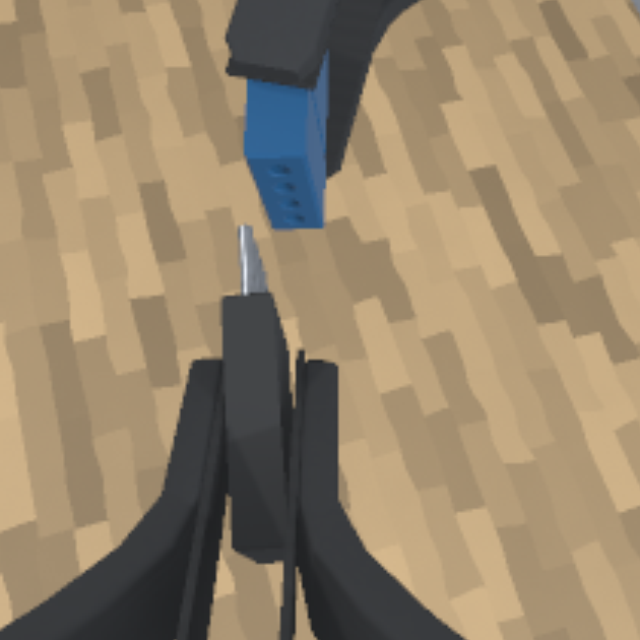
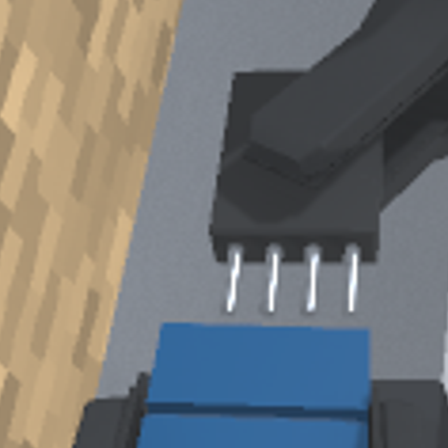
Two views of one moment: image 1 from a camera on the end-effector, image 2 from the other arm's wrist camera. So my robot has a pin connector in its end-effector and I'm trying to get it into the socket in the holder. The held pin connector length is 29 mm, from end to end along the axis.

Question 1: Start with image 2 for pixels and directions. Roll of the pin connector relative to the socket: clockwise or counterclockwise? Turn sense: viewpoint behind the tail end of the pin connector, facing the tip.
clockwise
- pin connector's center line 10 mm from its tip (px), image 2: (296,226)

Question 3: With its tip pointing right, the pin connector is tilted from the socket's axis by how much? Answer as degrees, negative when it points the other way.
-0.2

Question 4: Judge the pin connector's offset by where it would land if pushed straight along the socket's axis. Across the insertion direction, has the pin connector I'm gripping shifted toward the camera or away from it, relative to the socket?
It has shifted away from the camera.

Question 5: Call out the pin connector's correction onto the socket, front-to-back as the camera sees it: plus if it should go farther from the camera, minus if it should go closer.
-3 mm
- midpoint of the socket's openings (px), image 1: (287,196)
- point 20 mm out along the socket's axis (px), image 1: (280,389)
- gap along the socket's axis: 6 mm
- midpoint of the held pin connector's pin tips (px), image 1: (253,251)
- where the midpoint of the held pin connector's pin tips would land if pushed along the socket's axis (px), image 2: (282,371)
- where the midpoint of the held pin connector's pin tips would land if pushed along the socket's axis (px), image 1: (256,192)
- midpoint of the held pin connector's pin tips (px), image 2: (288,314)
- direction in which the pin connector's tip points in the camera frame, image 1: [-0.09, -0.94, 0.33]
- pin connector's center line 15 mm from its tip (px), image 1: (262,400)

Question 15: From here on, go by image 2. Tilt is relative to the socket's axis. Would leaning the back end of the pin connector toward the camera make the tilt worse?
Yes

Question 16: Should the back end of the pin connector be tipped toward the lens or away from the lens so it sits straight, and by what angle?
Away from the lens, 6.0°

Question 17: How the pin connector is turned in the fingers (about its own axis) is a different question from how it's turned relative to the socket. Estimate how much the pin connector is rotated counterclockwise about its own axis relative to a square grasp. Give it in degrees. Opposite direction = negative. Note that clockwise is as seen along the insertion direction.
+3.6
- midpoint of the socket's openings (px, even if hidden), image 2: (267,346)
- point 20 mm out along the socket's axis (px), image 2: (284,184)
